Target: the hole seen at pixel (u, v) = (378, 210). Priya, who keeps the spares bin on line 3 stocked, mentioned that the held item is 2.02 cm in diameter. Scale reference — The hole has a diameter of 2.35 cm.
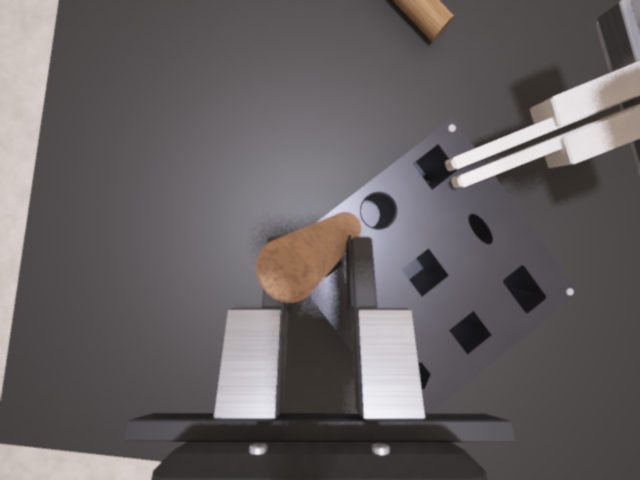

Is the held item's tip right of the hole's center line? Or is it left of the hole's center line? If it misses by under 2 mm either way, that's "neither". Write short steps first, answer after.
Leading end at (345,227), hole at (378,210)
Gap along the axis ≈ 12.5 mm
Pushed straight in, it lands at (343,227)
Its miss has a component of 35.6 px left
Scale that way ≈ 1.48 px/mm
Offset = 35.6 / 1.48 = 24.1 mm
=> Left

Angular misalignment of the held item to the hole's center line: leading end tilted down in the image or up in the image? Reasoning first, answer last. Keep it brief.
Leading end at (345,227)
50 mm back along its center line: (325,242)
If it were straight, that would be at (361,225)
The difference has a component of 16.6 px down in the image
At about 2.19 px/mm, that's 16.6 / 2.19 = 7.6 mm
Its rear end leans asin(7.6 / 50) = 9° that way, so its leading end points up in the image
=> Up

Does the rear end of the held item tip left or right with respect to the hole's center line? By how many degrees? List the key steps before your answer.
Leading end at (345,227)
50 mm back along its center line: (325,242)
If it were straight, that would be at (361,225)
The difference has a component of 35.1 px left
At about 2.18 px/mm, that's 35.1 / 2.18 = 16.1 mm
Its rear end leans asin(16.1 / 50) = 19° that way, so its leading end points right
=> Left, 19 degrees

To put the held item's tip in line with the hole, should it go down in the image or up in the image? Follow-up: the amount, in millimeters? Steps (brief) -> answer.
Leading end at (345,227), hole at (378,210)
Gap along the axis ≈ 12.5 mm
Pushed straight in, it lands at (343,227)
Its miss has a component of 17.3 px down in the image
Scale that way ≈ 1.49 px/mm
Offset = 17.3 / 1.49 = 11.6 mm
=> Up, 11.6 mm

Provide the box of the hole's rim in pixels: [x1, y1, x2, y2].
[361, 193, 395, 228]

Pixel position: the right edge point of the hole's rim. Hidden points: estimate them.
(395,210)

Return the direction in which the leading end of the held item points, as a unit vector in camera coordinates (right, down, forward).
[0.27, -0.18, 0.95]

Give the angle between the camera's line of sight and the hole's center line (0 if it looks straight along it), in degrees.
15 degrees

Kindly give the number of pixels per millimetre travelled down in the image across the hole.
1.5

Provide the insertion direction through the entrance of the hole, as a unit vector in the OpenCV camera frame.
[-0.06, -0.03, 1.00]
